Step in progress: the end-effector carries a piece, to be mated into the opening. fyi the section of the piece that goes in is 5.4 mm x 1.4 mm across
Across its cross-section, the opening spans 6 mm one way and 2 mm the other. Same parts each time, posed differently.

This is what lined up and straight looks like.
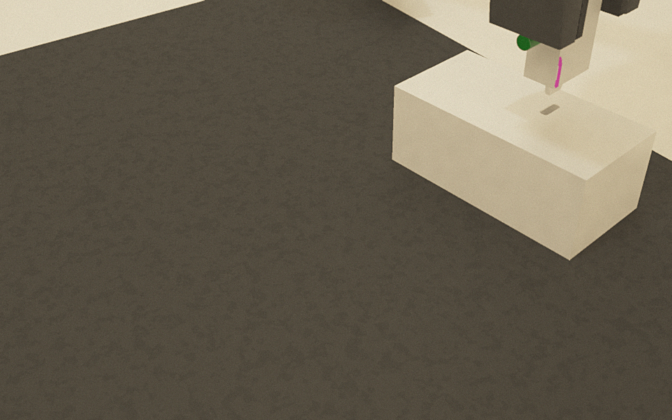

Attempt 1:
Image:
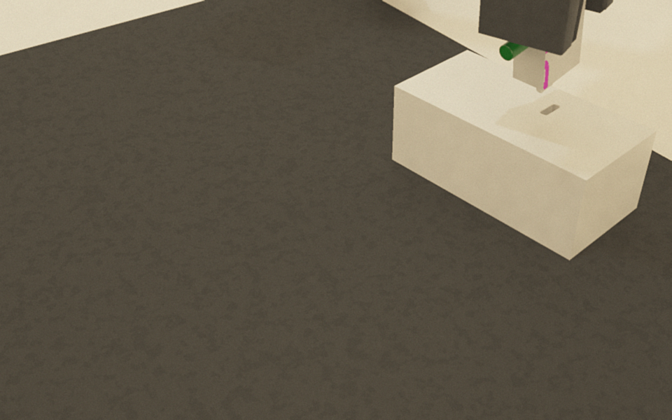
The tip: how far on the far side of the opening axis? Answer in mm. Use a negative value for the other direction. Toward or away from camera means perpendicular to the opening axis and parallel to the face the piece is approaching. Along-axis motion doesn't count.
-1
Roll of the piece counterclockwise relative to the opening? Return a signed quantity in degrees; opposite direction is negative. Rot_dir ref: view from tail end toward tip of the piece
0
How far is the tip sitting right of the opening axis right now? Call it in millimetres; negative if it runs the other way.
-2
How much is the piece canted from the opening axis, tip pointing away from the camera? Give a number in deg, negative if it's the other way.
8
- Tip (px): (545, 87)
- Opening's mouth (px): (550, 109)

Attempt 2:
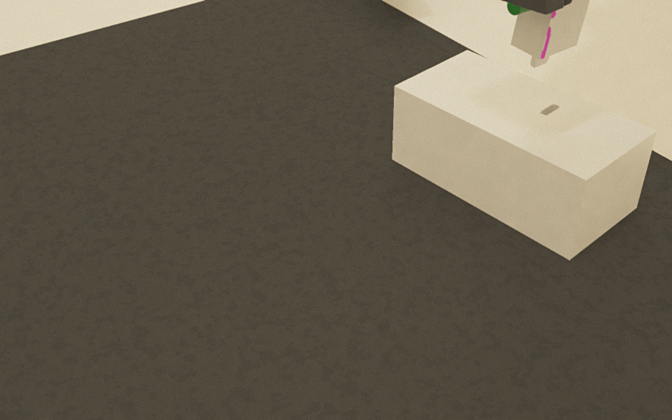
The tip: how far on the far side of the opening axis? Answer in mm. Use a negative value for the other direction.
0
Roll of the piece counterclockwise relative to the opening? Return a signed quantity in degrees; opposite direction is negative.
-2
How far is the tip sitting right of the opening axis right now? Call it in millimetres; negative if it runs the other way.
-4
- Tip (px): (538, 64)
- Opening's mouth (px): (550, 109)

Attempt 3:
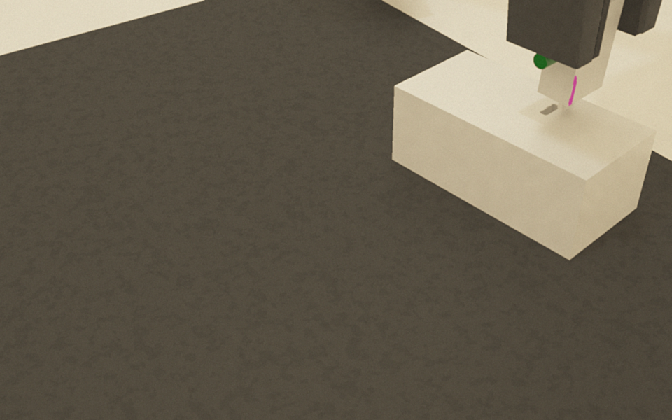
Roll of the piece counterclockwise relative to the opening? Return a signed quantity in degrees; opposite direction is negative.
-1
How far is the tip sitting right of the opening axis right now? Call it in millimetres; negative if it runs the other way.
3
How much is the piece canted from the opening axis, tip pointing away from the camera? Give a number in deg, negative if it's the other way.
1
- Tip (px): (565, 107)
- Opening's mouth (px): (550, 109)

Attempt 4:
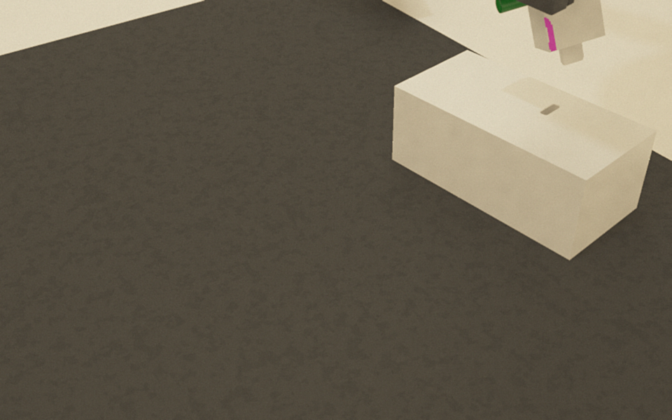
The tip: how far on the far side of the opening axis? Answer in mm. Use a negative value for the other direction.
4
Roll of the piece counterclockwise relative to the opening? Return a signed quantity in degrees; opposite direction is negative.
-30
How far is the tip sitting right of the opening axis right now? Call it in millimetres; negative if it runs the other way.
3
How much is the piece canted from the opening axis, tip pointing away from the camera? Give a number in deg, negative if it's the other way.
-12
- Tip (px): (572, 62)
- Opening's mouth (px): (550, 109)
